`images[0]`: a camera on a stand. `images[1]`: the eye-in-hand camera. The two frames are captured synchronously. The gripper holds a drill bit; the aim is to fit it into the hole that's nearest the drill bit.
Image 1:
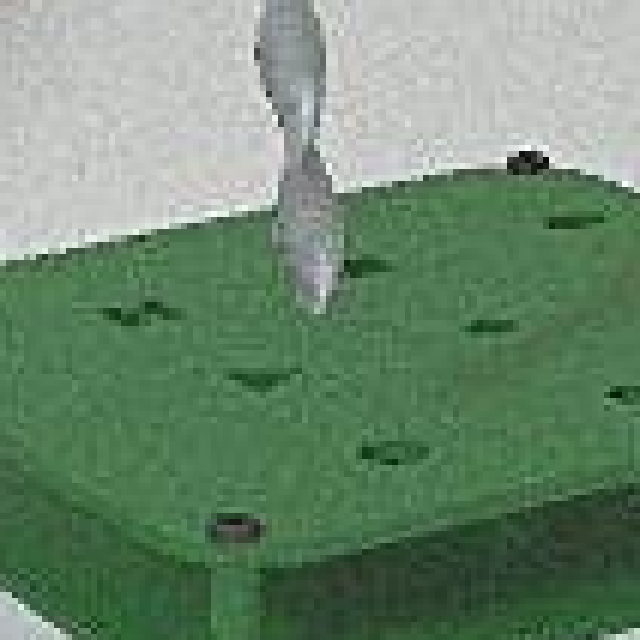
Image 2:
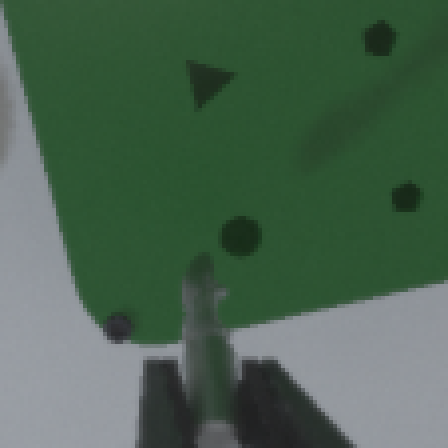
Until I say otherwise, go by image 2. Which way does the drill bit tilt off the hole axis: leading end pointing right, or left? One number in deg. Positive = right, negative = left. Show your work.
Leading end at (203, 272)
50 mm back along its center line: (212, 404)
If it were straight, that would be at (234, 404)
The difference has a component of 20.9 px left
At about 8.22 px/mm, that's 20.9 / 8.22 = 2.5 mm
Its back end leans asin(2.5 / 50) = 3° that way, so its leading end points right
Answer: 3
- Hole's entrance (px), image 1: (394, 451)
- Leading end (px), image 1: (315, 304)
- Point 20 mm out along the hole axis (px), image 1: (386, 260)
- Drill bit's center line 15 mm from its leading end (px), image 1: (301, 158)
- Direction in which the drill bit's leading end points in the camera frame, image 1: [0.08, 0.94, 0.34]
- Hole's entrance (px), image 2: (240, 236)
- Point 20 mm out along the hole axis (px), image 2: (254, 275)
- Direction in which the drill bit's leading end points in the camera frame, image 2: [0.08, -0.32, 0.94]
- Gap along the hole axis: 16.6 mm
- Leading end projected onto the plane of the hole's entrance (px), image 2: (195, 240)
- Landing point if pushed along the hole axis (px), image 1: (322, 463)
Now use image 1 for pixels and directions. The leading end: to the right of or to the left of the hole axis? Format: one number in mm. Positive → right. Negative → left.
-7.2
